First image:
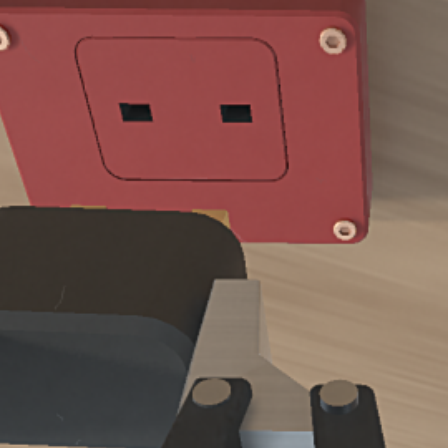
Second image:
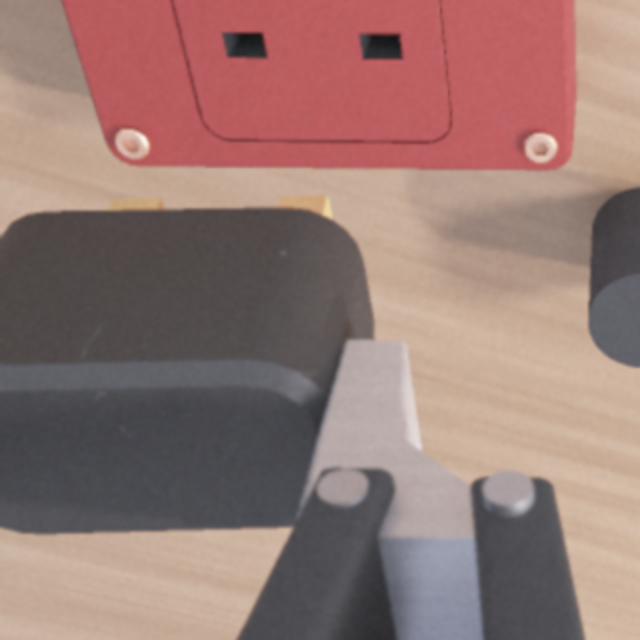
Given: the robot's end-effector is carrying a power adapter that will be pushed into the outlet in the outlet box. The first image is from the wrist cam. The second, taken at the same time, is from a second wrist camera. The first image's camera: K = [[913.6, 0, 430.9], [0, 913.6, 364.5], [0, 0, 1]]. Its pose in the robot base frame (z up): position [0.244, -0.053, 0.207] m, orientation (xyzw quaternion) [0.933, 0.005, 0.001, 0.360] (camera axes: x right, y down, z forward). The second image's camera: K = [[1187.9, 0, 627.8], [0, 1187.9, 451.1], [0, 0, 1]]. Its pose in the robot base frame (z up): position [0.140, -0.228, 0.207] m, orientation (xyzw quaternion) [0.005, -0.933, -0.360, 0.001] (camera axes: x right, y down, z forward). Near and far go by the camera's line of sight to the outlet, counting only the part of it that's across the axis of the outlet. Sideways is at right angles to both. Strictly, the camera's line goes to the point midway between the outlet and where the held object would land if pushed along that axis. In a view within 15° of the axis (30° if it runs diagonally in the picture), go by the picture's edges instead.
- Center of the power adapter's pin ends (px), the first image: (152, 216)
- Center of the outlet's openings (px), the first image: (186, 113)
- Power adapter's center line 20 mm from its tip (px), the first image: (117, 277)
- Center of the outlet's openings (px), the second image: (313, 45)
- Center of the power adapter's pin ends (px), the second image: (224, 207)
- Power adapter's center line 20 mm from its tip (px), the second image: (193, 298)
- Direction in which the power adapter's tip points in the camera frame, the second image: [-0.05, -0.71, 0.71]
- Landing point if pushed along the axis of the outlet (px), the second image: (295, 62)
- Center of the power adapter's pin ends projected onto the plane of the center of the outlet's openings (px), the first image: (199, 101)
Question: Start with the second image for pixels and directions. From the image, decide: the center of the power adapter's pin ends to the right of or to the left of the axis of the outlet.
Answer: Left
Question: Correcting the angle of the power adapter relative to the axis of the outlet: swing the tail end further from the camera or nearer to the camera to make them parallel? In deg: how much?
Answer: 0.9° nearer
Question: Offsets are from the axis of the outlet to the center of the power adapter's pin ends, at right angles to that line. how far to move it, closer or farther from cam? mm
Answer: closer, 4.3 mm
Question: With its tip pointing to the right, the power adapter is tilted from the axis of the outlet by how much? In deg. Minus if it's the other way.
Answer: -3.8
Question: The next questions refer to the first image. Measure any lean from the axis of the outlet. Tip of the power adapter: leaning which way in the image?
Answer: Right
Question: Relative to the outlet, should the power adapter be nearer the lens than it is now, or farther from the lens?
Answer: Farther
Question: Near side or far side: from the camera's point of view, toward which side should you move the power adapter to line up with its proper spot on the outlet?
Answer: Far side
